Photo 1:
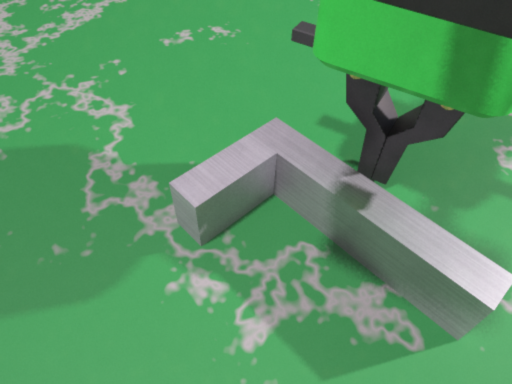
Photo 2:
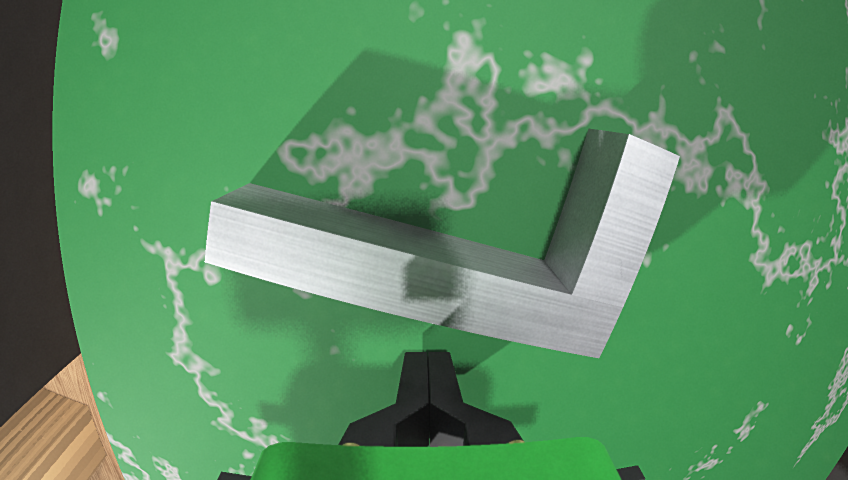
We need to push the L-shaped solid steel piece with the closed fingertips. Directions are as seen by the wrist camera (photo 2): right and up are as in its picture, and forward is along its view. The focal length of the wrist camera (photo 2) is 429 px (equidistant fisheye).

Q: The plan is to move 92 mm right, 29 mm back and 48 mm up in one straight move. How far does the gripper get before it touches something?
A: About 30 mm
